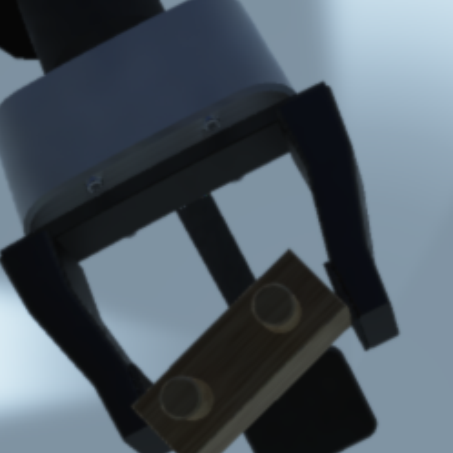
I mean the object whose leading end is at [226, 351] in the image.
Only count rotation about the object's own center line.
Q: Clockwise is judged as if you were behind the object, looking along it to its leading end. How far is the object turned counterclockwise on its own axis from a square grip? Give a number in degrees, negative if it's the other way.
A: -17.5

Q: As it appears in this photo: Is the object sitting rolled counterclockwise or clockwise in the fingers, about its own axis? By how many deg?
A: 17.5° counterclockwise

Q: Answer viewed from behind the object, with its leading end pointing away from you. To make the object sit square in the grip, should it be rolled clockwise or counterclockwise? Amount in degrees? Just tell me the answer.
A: 17.5° counterclockwise

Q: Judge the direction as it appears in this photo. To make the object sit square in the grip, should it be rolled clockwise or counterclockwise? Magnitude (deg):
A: 17.5° clockwise

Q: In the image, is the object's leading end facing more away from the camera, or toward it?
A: toward
